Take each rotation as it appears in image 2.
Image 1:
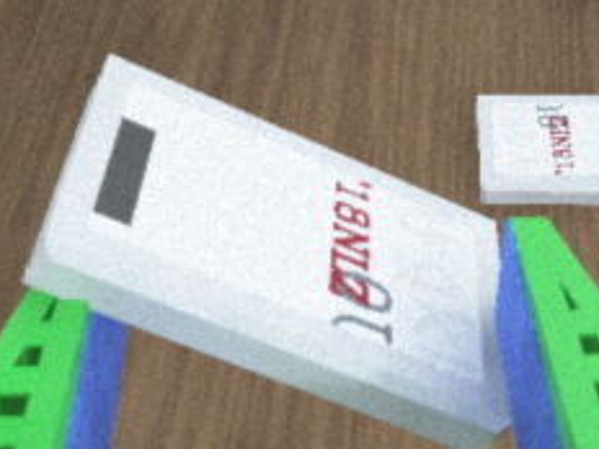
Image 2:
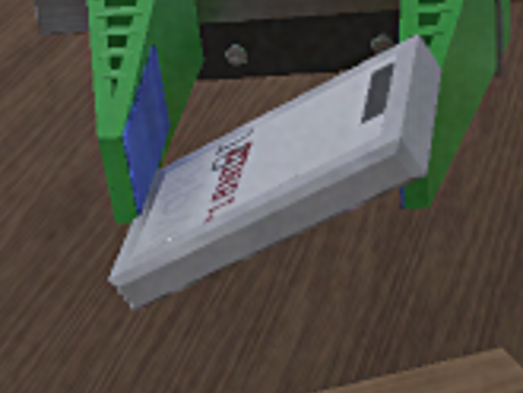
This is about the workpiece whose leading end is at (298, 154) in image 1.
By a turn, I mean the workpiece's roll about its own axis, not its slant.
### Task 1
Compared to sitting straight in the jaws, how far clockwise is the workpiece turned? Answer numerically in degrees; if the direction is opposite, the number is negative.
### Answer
-28
